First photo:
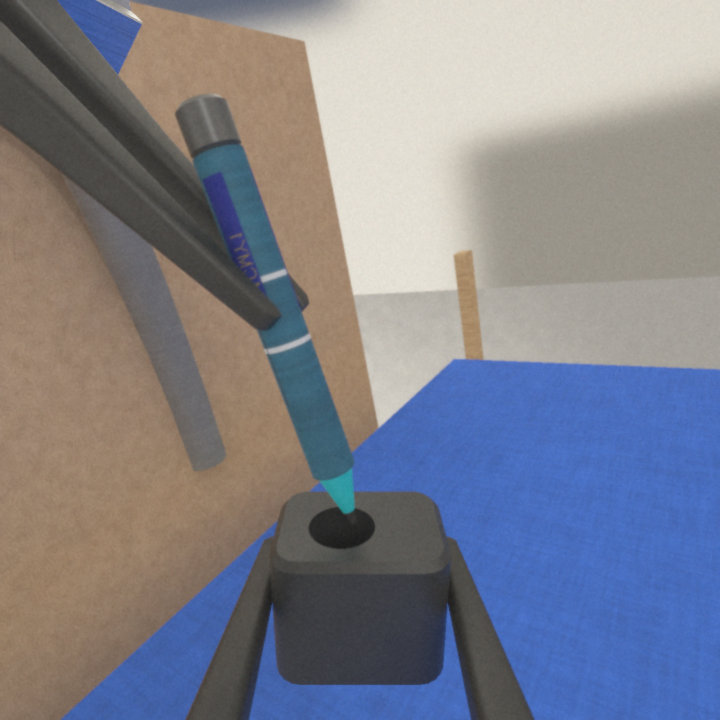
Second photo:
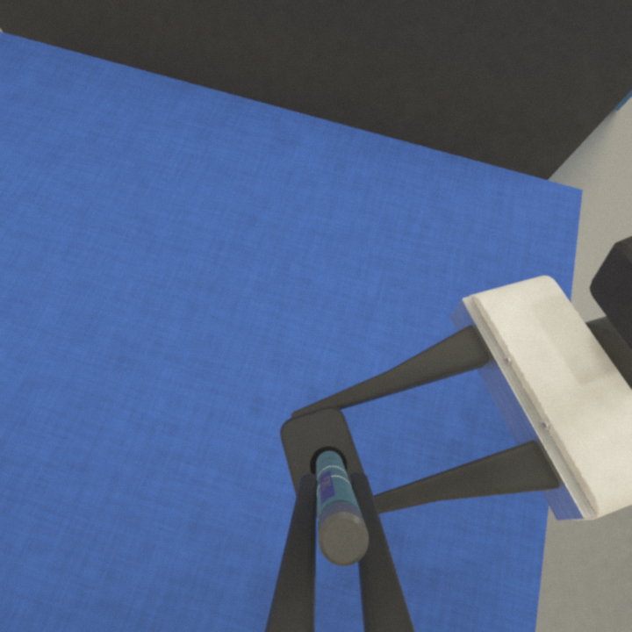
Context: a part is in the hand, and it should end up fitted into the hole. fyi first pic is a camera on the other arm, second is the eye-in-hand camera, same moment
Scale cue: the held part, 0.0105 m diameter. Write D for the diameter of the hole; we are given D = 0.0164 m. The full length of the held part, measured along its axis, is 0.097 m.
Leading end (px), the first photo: (353, 522)
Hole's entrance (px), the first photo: (342, 526)
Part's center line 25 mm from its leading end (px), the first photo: (320, 431)
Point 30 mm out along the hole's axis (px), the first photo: (340, 414)
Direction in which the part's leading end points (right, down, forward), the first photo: [0.31, 0.92, 0.23]
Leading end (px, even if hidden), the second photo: (328, 457)
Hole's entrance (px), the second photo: (328, 465)
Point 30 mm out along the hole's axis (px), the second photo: (327, 454)
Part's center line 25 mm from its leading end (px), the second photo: (330, 469)
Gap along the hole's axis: 1.6 mm
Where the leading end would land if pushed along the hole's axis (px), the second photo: (328, 458)
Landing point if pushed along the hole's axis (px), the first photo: (353, 528)
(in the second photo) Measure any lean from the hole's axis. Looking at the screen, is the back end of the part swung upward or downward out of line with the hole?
downward
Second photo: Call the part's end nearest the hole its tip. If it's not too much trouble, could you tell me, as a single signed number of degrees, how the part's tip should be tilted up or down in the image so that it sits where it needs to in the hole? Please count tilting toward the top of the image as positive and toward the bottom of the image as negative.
-18°
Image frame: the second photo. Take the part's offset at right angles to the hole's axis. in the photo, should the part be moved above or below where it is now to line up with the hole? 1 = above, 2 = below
2
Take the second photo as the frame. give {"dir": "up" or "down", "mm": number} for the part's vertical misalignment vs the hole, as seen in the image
{"dir": "up", "mm": 3.0}
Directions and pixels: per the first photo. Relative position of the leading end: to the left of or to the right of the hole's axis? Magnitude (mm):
2.8 mm right
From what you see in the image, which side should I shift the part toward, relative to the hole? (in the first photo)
The left
